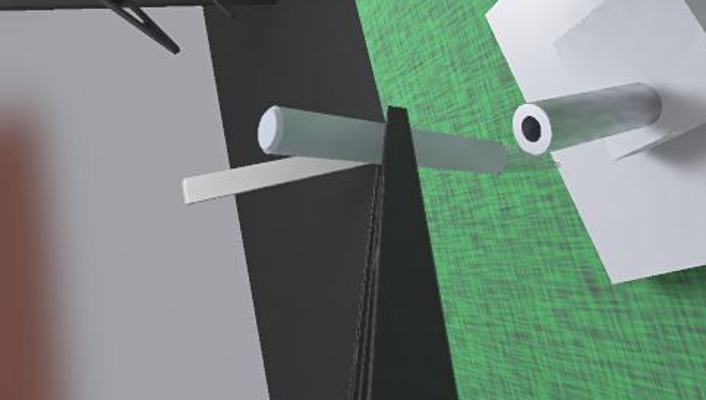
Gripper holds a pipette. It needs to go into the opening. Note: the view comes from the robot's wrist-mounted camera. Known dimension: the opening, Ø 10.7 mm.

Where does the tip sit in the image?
[558, 165]
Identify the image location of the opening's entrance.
[531, 129]
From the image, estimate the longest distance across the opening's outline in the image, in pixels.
27 px
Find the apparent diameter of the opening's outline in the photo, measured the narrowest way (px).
19 px
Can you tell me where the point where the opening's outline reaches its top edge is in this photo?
[527, 116]
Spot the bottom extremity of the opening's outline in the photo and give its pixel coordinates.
[535, 142]
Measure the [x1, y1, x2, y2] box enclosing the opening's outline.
[521, 115, 541, 142]
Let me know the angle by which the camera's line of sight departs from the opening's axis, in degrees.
45.0°
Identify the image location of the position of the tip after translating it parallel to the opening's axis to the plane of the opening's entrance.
[574, 160]
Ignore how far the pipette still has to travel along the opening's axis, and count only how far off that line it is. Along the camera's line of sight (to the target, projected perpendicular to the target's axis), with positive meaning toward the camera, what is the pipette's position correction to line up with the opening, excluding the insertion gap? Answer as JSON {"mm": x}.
{"mm": -16.1}
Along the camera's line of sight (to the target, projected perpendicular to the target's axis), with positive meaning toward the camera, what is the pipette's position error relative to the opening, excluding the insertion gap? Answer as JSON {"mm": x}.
{"mm": 16.1}
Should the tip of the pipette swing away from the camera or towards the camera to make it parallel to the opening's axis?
Towards
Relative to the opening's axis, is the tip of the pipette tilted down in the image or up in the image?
Down
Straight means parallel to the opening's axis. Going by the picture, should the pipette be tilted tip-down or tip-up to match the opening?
tip-up
